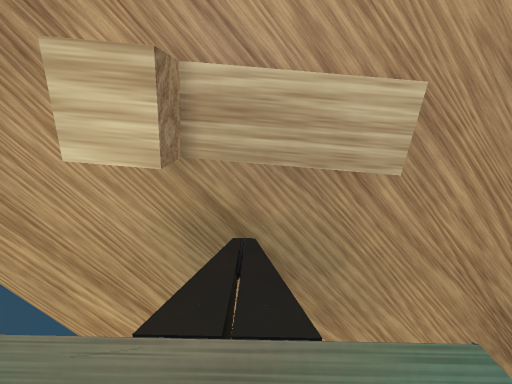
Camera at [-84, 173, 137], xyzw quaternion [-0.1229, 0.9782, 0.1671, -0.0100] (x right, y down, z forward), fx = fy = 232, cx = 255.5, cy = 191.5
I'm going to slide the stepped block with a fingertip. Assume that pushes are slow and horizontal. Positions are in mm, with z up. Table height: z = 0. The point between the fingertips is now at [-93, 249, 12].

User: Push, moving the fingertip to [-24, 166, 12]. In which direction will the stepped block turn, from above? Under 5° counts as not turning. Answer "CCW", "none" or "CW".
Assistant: CW

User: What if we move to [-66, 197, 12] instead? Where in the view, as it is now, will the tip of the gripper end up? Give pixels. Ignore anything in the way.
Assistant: [217, 146]
